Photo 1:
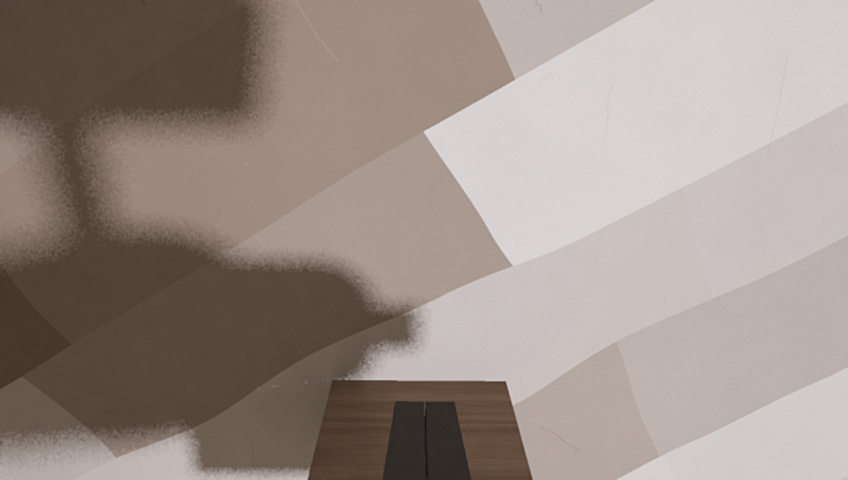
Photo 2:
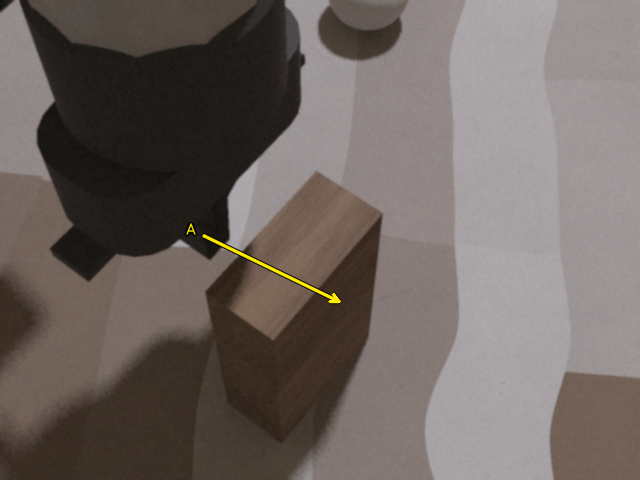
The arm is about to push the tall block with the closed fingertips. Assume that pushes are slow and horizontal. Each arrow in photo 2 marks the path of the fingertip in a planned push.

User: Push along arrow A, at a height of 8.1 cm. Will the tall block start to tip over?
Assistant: Yes

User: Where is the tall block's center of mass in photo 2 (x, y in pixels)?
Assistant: (297, 317)
